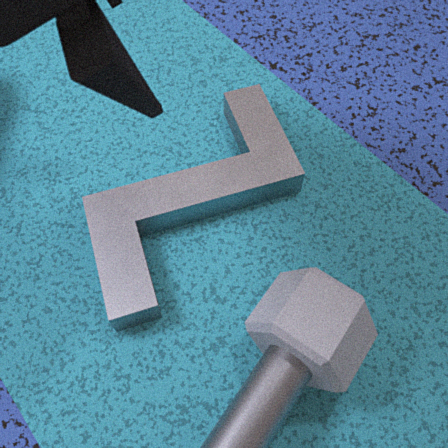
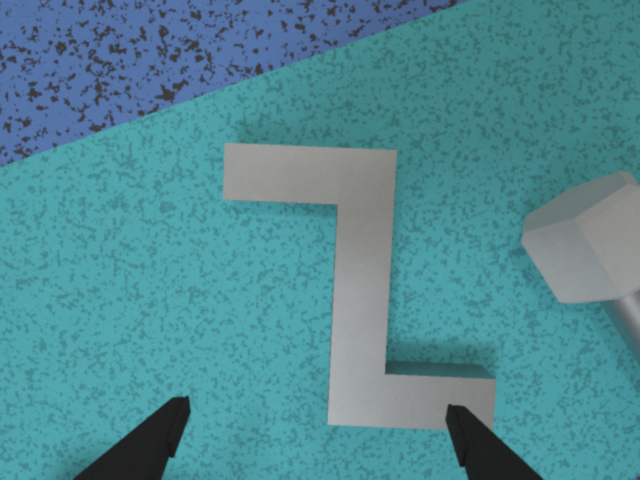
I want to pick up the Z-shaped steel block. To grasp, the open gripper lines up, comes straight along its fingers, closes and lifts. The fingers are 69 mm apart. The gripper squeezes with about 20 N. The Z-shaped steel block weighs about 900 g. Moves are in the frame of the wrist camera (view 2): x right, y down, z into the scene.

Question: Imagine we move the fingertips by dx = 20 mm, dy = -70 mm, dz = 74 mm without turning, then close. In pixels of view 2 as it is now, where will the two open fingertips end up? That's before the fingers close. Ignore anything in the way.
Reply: [286, 181] and [444, 186]

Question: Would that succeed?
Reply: No.
